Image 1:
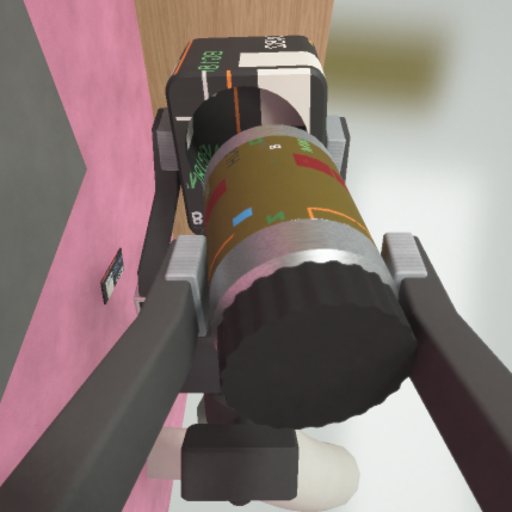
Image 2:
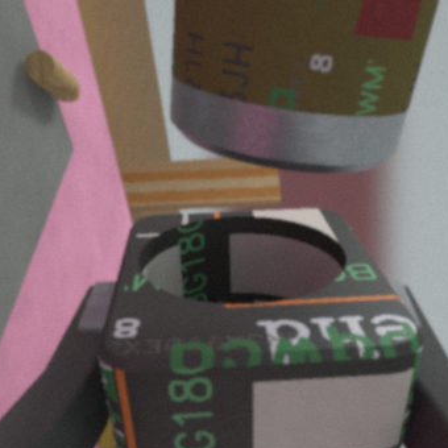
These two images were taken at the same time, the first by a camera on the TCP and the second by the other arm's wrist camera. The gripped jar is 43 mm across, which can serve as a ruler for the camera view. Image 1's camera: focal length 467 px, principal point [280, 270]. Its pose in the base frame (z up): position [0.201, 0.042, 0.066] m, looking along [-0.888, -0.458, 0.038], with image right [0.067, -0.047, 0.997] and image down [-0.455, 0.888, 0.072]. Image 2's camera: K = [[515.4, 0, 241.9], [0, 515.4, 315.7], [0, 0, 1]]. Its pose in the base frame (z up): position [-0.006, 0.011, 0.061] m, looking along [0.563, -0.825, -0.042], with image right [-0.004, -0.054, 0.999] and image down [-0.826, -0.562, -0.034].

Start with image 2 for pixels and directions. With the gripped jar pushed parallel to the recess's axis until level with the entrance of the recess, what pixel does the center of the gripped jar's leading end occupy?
[278, 254]
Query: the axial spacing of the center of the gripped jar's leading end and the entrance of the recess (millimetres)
24 mm
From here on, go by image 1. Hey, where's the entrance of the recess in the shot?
[247, 150]
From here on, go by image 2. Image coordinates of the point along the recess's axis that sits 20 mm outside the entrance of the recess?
[241, 160]
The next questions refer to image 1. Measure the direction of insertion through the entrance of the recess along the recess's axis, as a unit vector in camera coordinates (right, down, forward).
[-0.03, -0.63, 0.78]
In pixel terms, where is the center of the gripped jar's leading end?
[270, 185]
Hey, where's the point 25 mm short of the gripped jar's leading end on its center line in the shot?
[282, 230]
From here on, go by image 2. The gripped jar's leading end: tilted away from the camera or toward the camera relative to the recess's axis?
away
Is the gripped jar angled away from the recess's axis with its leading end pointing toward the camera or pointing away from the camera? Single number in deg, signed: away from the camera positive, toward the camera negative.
2
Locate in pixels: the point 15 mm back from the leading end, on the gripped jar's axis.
[295, 52]
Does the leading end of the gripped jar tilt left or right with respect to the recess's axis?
left
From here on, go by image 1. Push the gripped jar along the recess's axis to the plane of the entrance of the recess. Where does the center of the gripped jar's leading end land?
[269, 153]
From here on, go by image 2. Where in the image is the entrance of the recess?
[242, 252]
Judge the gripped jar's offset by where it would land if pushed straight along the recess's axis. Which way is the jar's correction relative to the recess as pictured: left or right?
Left
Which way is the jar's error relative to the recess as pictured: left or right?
Right
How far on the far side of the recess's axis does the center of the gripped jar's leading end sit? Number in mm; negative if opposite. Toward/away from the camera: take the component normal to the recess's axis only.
-1
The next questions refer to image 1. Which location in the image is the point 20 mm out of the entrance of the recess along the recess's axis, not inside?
[246, 175]
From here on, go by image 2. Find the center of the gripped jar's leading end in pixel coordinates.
[281, 139]
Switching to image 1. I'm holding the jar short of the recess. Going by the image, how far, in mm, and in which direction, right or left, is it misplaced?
8 mm, right
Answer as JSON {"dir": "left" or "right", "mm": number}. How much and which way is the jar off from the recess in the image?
{"dir": "right", "mm": 8}
